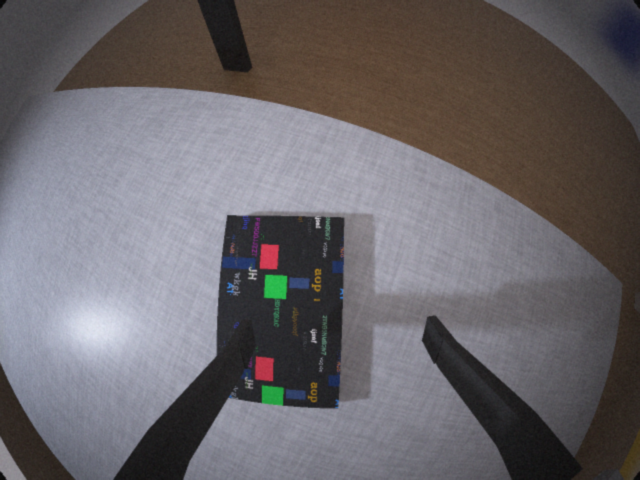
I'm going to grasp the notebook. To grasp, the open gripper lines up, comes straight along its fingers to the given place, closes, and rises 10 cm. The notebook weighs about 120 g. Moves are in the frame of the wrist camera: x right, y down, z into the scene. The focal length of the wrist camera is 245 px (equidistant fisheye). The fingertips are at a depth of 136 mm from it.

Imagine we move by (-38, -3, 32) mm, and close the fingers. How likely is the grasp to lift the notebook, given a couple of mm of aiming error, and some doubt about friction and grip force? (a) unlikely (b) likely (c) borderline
b
